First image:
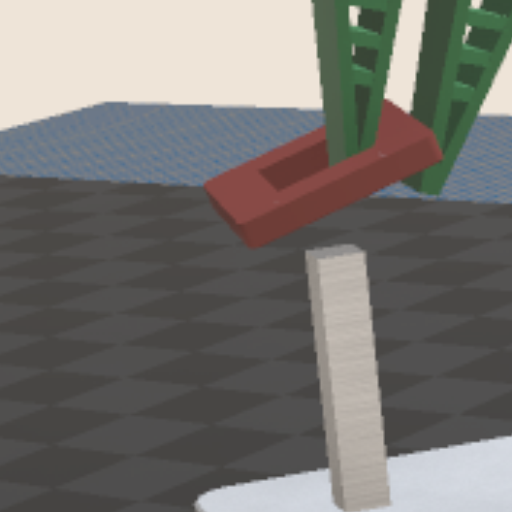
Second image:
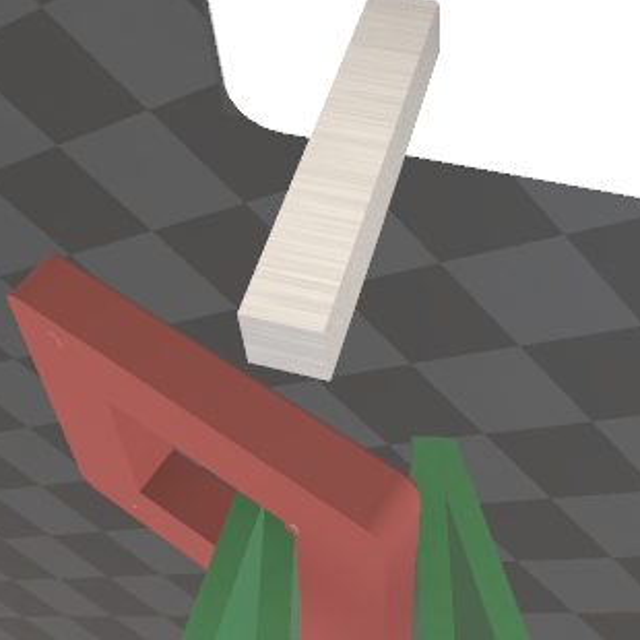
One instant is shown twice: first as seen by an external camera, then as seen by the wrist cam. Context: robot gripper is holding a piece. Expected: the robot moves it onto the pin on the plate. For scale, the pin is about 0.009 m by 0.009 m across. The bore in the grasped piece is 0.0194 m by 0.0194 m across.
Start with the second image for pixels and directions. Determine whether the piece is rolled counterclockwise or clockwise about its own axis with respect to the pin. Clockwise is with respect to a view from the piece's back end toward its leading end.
Clockwise
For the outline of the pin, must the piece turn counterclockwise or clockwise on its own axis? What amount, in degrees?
3 deg counterclockwise
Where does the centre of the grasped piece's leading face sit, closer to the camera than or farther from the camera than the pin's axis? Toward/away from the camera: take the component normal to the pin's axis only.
Closer
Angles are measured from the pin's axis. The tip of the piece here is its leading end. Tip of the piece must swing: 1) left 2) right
1
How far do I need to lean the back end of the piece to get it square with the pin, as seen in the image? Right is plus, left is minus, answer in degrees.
17°
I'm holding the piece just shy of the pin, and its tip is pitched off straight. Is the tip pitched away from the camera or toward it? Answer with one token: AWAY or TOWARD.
TOWARD
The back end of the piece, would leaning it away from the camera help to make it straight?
No
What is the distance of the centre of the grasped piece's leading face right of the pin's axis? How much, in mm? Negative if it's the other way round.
0
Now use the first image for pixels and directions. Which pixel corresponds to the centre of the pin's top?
(334, 251)
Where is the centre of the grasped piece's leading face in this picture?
(326, 184)
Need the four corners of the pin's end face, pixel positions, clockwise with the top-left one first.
(305, 250), (351, 243), (364, 251), (317, 259)
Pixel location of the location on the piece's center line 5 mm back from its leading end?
(315, 160)
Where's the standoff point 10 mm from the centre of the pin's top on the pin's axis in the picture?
(328, 198)
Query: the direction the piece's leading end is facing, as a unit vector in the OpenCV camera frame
[0.37, 0.85, 0.37]
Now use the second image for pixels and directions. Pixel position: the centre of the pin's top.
(284, 348)
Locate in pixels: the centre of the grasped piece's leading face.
(240, 458)
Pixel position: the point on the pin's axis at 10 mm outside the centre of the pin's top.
(250, 438)
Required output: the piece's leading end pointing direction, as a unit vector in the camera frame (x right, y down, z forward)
[0.55, -0.60, 0.58]
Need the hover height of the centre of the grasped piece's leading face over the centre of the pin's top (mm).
13
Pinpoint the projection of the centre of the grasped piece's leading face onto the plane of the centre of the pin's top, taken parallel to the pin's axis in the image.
(283, 343)
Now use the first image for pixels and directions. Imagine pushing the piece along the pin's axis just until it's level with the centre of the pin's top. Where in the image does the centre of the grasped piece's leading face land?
(333, 250)
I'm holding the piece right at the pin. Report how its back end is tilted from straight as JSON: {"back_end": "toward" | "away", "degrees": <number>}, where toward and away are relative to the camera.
{"back_end": "toward", "degrees": 5}
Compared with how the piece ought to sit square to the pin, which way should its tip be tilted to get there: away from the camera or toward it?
Toward it
